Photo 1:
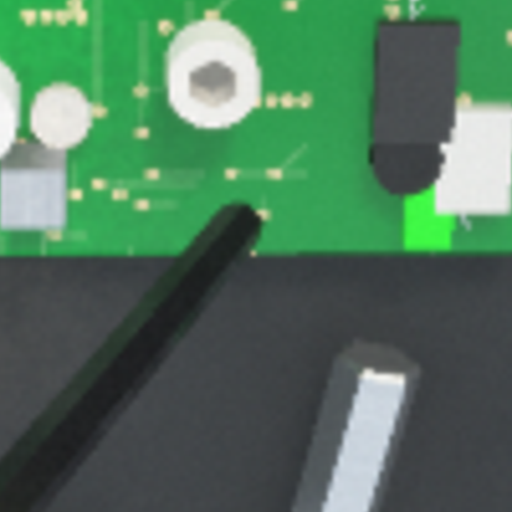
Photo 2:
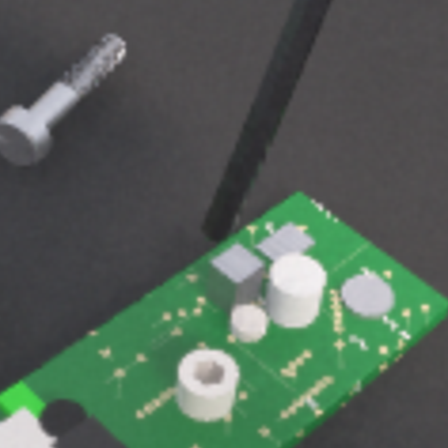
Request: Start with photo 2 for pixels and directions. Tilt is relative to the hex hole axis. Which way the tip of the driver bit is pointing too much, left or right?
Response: It points too much to the left.
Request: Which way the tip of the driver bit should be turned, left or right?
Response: It should be turned to the right.
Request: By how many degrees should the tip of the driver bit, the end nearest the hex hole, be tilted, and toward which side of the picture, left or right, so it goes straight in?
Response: 13° to the right
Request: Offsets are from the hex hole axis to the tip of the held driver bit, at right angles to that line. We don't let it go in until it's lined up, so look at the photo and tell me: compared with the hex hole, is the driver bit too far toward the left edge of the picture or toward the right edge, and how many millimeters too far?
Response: Toward the left edge, 1.6 mm
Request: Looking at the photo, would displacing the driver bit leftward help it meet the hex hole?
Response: No
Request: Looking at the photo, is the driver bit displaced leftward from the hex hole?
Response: Yes
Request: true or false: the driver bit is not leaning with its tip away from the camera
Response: true
